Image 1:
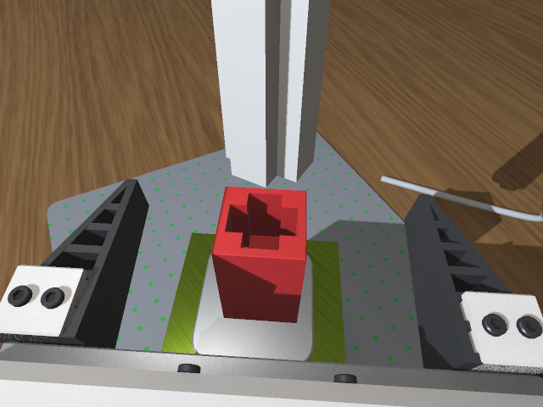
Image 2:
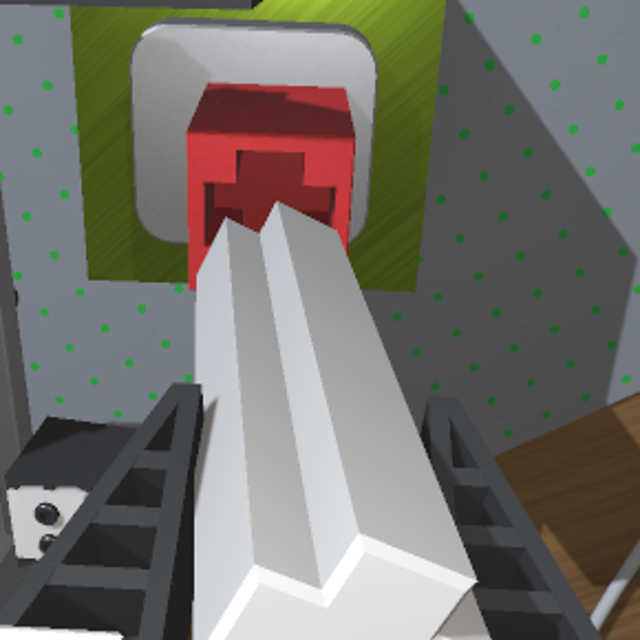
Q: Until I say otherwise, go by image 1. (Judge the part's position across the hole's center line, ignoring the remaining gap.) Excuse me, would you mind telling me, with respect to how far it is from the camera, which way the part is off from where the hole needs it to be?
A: Too far from the camera
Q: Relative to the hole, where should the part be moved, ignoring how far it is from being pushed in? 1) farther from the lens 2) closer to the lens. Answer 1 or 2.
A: 2
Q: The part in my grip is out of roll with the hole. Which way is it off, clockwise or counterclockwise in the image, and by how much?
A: Clockwise, by 25.9°.
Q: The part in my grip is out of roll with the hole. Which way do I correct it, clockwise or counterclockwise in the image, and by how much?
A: Counterclockwise, by 25.9°.
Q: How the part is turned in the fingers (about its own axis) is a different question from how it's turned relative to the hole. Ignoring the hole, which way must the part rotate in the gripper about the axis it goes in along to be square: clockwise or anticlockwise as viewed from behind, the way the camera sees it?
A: anticlockwise
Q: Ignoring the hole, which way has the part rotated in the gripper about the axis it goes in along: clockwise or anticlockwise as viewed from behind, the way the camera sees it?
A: clockwise
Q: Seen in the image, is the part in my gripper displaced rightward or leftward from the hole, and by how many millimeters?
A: Rightward, 2.2 mm
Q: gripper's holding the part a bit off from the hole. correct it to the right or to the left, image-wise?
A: to the left
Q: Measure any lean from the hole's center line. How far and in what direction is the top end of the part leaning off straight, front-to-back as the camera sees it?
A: 5.0° away from the camera
